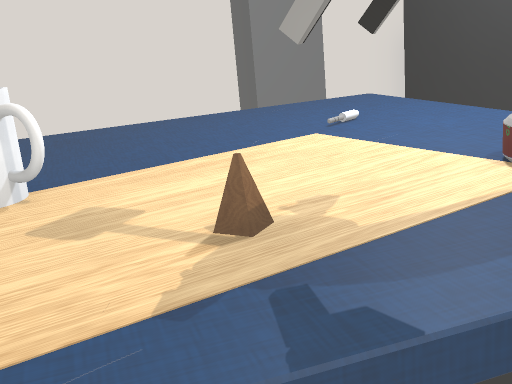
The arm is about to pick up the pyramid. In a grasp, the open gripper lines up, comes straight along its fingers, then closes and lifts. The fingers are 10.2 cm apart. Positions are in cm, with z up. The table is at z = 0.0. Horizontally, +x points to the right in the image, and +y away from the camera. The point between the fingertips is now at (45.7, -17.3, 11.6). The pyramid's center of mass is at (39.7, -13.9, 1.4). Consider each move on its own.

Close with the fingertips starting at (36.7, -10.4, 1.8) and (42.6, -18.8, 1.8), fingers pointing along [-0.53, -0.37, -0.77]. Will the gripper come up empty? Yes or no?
No

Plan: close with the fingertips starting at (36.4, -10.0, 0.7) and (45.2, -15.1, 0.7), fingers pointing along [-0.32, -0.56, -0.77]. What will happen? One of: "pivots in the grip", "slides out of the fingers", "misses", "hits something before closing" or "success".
misses

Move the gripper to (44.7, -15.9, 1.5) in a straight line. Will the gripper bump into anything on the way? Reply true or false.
false

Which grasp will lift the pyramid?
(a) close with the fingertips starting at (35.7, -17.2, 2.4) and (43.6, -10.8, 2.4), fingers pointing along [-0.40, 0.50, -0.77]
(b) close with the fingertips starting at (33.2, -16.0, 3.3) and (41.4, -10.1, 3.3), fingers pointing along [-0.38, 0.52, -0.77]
(a)

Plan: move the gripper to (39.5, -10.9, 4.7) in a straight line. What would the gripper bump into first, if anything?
Nothing

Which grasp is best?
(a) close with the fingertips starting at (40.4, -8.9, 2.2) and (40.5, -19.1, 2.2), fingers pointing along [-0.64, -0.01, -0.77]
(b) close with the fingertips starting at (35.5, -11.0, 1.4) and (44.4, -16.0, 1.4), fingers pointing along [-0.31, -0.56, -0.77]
(b)

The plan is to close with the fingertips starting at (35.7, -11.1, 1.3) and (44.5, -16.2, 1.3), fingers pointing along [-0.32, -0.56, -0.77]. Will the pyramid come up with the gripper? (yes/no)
yes

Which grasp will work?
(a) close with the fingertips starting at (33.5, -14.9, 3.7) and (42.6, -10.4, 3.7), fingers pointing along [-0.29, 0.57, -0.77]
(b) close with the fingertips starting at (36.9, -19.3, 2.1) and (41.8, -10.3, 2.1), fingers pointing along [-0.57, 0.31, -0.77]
(b)
